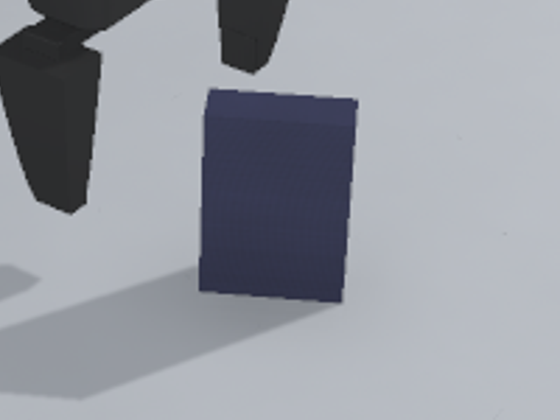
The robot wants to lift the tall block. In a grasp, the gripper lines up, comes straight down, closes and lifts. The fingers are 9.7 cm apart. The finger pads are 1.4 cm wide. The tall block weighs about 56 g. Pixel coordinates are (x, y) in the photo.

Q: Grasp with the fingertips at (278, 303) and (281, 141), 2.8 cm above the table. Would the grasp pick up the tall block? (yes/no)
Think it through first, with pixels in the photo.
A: Way in: clear.
The fingers overlap it by 4.5 cm from their tips.
Width at the pads: 1.7 cm
Once gripped, the pads press on it head-on.
Weight: about 56 g
Center of mass: (276, 197), 0.2 cm horizontally from the middle of where it's gripped
The pads can hold that.
Answer: yes
